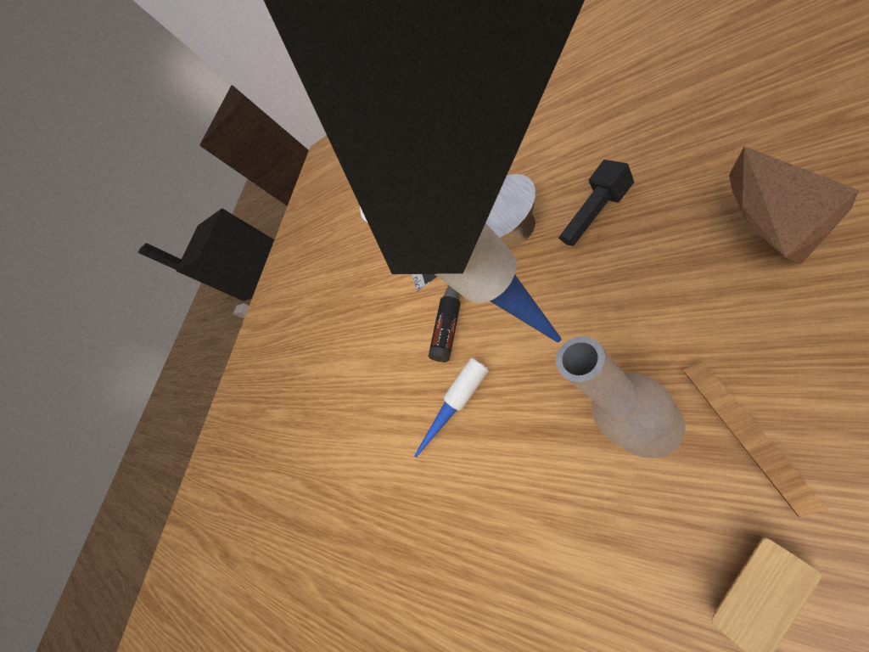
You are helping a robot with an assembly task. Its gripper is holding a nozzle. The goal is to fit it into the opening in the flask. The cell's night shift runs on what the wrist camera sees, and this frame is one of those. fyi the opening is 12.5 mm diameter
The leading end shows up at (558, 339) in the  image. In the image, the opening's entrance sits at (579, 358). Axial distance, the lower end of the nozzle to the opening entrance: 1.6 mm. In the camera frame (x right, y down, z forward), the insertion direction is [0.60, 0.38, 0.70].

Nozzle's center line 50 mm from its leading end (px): (490, 277)
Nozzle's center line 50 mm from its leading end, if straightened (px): (492, 275)
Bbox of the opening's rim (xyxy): [562, 342, 597, 375]
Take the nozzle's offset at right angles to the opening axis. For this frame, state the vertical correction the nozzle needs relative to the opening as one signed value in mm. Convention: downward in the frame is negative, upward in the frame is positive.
-8.8 mm
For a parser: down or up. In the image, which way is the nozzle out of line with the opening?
up
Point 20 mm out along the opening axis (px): (559, 338)
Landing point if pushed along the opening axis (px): (559, 340)
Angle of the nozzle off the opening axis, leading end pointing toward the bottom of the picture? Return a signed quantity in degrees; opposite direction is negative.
0
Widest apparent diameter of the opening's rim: 36 px
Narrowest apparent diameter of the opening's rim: 32 px
